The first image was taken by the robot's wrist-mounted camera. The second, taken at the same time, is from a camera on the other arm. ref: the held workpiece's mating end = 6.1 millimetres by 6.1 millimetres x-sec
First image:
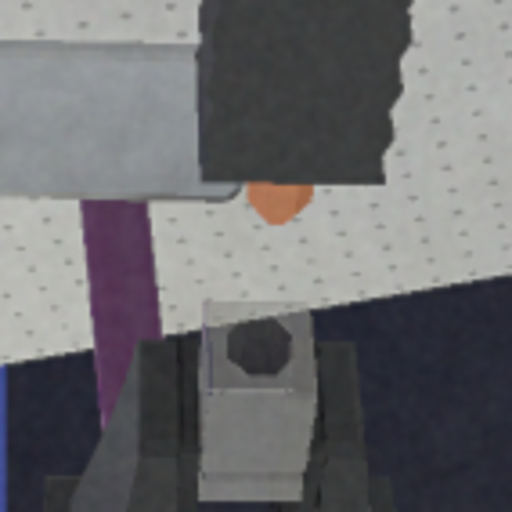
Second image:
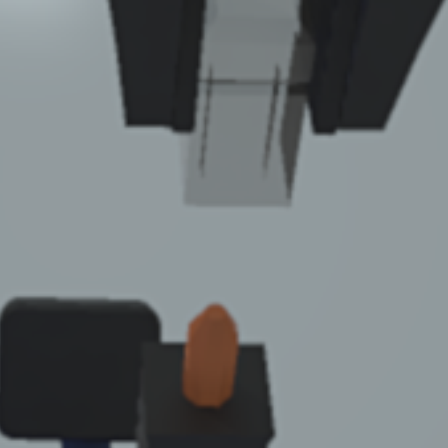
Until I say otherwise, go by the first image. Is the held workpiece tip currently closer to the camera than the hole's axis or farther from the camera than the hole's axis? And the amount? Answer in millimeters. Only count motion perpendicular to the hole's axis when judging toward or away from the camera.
0.0 mm

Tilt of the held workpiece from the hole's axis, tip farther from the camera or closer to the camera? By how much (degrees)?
0 degrees
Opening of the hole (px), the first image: [260, 346]
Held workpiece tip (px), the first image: [276, 214]
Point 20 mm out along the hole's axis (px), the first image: [273, 232]
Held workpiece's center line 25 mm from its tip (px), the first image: [296, 41]
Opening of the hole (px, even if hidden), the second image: [232, 173]
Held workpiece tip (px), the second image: [215, 311]
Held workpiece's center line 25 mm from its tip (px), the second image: [201, 434]
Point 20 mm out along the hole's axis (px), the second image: [217, 295]
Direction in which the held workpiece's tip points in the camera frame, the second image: [0.02, -0.73, -0.68]
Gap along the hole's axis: 22.9 mm
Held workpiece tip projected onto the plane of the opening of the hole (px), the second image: [232, 173]
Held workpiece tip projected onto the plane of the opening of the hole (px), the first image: [260, 346]

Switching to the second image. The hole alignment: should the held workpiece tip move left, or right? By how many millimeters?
0.0 mm
